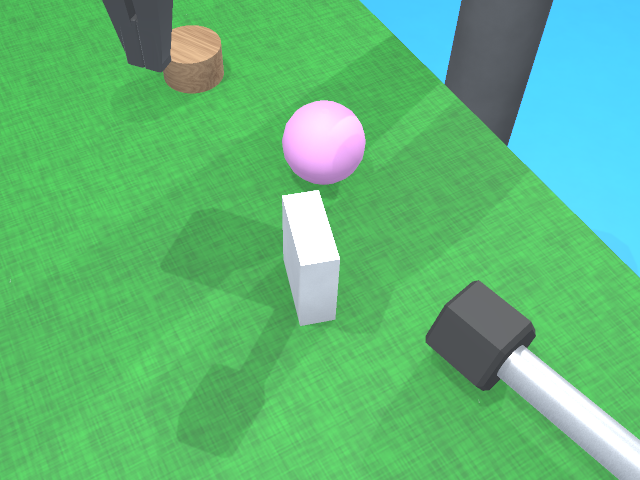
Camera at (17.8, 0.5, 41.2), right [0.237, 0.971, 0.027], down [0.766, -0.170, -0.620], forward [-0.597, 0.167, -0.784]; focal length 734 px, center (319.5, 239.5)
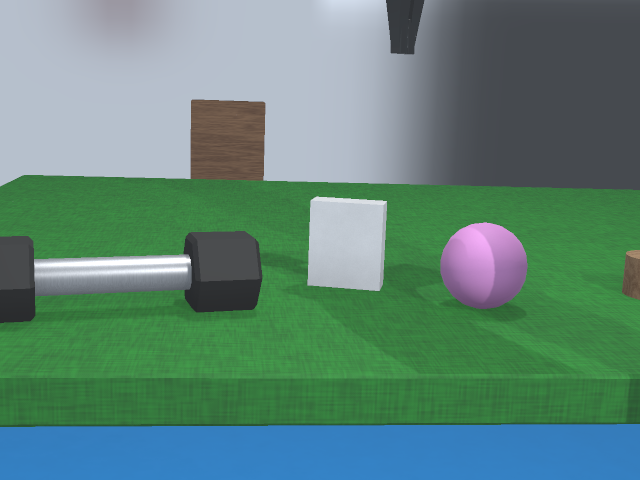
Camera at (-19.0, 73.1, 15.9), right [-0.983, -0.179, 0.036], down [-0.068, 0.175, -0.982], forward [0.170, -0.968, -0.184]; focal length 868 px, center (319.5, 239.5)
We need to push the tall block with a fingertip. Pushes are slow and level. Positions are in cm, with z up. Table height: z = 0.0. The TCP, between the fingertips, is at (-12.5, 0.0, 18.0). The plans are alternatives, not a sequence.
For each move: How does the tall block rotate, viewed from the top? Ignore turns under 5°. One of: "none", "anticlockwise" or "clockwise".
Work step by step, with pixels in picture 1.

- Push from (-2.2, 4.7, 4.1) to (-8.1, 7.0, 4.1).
Center of mass: (309, 259)
Path: (290, 362) to (305, 273)
The line of the push goes through the center of mass.
That leaves almost no lever to turn it.
Answer: none

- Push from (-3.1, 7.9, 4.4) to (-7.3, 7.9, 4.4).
Center of mass: (309, 259)
Path: (340, 335) to (323, 277)
Looking along the push, its line passes 0.3 cm right of the center of mass.
That leaves almost no lever to turn it.
Answer: none
